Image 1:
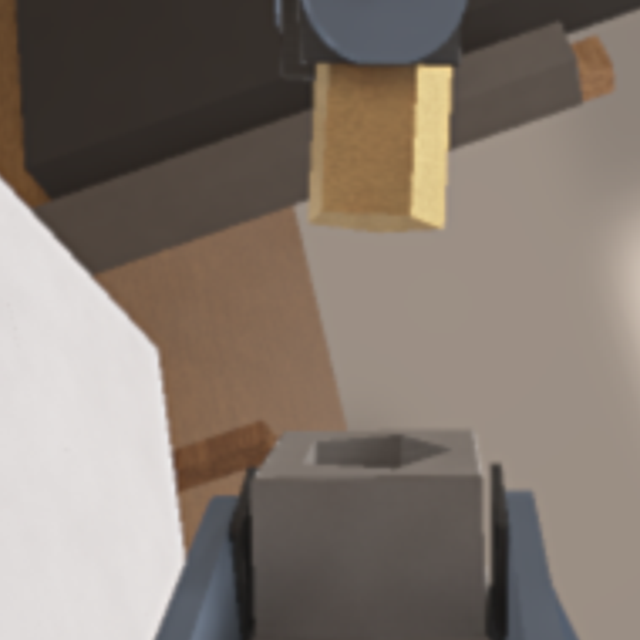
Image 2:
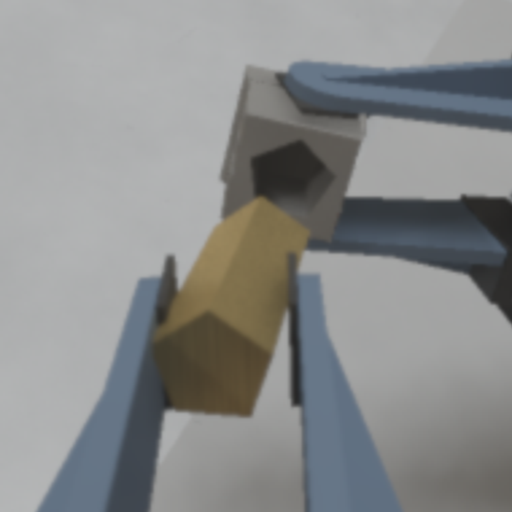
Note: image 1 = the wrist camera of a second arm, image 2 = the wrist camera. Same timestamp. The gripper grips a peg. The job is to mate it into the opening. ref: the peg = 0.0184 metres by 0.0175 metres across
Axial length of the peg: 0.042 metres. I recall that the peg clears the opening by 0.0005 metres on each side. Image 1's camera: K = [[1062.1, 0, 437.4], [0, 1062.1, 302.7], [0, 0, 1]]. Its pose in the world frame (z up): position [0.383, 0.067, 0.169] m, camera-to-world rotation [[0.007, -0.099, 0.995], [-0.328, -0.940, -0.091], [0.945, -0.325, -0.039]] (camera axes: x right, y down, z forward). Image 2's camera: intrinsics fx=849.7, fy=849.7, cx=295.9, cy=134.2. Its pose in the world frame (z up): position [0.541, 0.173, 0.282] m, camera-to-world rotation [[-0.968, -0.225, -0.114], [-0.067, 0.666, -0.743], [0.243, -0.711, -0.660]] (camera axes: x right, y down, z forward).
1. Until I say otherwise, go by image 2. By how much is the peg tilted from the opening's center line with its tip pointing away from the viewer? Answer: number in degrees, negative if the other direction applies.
5.5
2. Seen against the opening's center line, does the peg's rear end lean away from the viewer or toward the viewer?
Toward
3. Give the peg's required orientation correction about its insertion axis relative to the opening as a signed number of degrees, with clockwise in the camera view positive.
14.8°
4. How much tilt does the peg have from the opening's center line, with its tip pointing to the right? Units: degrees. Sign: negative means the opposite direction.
8.4
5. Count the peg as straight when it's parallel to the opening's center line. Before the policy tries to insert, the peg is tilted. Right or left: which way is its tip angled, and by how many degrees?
Right, 8.4 degrees
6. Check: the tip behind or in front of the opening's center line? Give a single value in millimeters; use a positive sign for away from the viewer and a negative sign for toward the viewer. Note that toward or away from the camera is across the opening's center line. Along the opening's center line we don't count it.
-1.4
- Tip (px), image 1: [372, 223]
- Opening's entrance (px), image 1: [373, 451]
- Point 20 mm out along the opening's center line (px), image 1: [370, 297]
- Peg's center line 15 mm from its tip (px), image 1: [378, 111]
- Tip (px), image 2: [262, 243]
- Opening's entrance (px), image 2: [290, 179]
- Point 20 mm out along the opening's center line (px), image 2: [289, 225]
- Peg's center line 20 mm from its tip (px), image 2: [241, 294]
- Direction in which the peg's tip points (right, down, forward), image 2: [0.14, -0.31, 0.94]
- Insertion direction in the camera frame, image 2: [0.00, -0.41, 0.91]
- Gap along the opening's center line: 29.4 mm
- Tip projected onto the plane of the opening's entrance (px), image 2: [266, 173]
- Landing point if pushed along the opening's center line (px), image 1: [377, 441]
